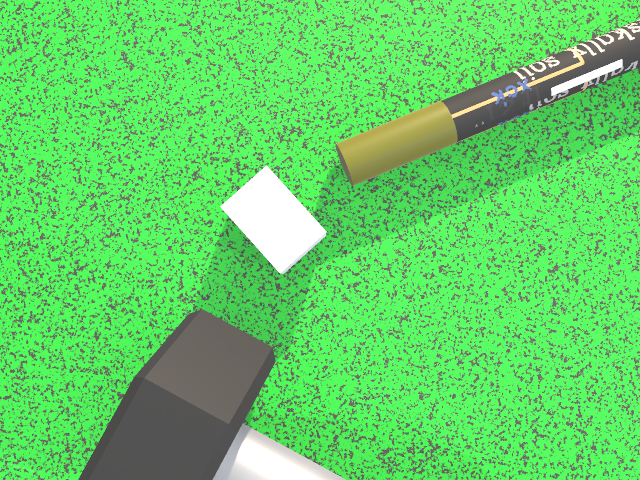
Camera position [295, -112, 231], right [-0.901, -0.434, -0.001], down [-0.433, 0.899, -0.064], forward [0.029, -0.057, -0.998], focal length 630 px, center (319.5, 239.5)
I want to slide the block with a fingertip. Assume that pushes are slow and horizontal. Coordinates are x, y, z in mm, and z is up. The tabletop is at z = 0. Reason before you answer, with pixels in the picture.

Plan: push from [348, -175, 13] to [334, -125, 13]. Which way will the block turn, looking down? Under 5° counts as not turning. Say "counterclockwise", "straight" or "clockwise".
Center of mass: [275, 221]
Path: [263, 54] to [236, 200]
Looking along the push, its line passes 14 mm right of the center of mass.
Pushing on the right turns it counterclockwise.
Answer: counterclockwise
